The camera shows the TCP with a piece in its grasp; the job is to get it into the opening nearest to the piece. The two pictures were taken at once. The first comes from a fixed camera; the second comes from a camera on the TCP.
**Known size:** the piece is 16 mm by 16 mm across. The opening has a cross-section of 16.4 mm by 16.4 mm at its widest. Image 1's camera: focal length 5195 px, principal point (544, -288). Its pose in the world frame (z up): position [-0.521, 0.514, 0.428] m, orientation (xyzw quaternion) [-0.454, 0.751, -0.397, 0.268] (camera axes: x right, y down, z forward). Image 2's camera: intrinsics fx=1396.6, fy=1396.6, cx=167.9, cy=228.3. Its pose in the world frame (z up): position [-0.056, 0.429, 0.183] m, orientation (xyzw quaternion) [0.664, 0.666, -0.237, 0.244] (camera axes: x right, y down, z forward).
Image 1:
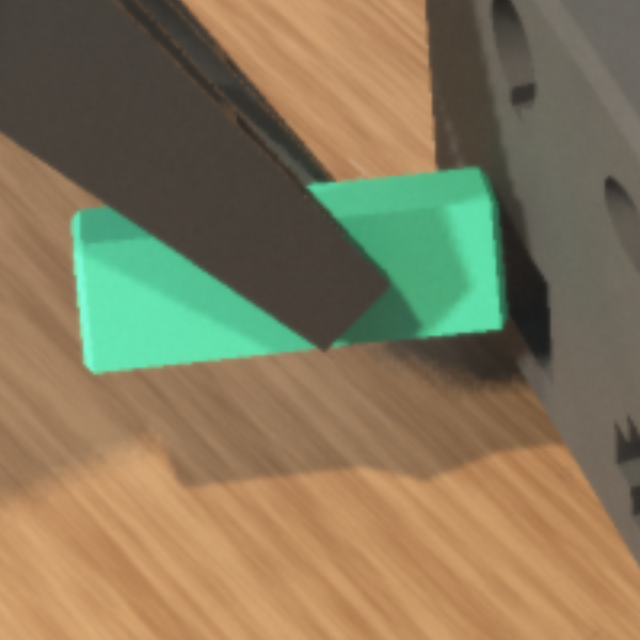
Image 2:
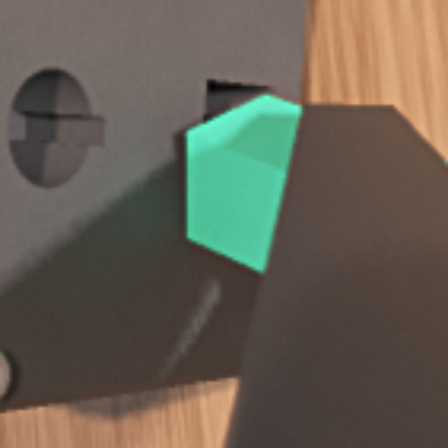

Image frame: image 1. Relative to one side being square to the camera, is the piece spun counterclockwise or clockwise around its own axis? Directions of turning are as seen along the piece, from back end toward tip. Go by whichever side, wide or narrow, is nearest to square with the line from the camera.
clockwise
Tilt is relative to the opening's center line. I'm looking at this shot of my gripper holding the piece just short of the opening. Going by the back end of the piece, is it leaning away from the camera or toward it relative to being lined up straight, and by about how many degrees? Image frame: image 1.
Away from the camera, 10°
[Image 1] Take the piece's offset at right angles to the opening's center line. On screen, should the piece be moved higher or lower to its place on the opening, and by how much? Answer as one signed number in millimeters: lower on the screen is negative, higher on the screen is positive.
-7.0 mm
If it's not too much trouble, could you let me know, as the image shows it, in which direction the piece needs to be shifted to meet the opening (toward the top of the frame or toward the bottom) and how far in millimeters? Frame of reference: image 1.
Toward the bottom of the frame, 7.0 mm
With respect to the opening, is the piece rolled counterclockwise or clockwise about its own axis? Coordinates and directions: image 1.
counterclockwise
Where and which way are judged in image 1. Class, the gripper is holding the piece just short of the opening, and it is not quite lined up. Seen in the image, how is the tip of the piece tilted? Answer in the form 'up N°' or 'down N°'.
down 9°
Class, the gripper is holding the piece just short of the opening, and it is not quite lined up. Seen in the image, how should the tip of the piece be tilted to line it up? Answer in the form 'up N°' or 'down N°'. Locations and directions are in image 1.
up 9°
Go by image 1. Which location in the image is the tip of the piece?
(497, 246)
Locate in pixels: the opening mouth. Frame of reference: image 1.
(527, 297)
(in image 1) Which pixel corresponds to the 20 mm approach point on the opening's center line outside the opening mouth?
(373, 340)
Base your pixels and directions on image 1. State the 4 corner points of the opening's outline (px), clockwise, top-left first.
(500, 207), (548, 284), (553, 388), (506, 310)
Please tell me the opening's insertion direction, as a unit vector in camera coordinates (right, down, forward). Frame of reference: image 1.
[0.93, -0.23, 0.28]
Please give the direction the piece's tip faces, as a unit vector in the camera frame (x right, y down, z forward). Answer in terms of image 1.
[0.99, -0.10, 0.09]
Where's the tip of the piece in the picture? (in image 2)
(221, 163)
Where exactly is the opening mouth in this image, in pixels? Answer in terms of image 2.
(237, 140)
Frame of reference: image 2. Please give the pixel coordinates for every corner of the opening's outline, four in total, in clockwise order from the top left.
(206, 79), (275, 87), (267, 198), (198, 197)
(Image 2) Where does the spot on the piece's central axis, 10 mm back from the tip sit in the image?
(277, 186)
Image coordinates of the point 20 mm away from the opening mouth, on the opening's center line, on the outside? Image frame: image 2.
(357, 149)
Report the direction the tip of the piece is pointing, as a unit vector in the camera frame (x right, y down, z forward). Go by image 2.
[-0.72, -0.33, 0.61]
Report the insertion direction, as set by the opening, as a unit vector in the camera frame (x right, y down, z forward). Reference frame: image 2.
[-0.77, -0.10, 0.64]
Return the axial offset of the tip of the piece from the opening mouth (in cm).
0.24
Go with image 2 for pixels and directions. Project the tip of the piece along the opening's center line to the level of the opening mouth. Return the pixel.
(208, 162)
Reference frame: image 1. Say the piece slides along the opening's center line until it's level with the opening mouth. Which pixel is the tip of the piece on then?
(515, 241)
